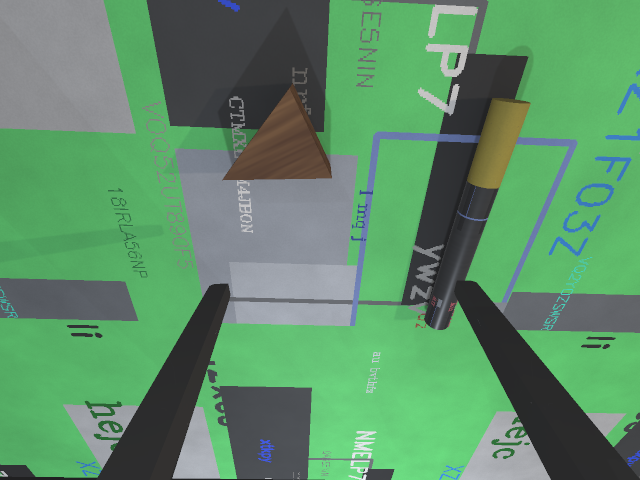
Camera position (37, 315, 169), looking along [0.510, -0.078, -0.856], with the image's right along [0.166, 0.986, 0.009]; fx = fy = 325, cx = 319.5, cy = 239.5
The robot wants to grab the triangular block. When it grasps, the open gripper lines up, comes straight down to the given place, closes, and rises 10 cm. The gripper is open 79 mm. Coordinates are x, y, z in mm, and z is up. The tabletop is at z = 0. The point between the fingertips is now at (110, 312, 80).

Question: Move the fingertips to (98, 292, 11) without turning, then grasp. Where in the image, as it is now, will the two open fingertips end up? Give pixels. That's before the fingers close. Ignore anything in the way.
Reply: (216, 189) and (369, 187)

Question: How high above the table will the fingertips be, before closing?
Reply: 11 mm

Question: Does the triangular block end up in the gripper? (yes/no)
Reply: no

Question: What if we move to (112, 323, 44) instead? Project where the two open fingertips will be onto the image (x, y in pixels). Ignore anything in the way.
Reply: (275, 236) and (452, 234)

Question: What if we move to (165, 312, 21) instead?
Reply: (280, 295) and (414, 294)
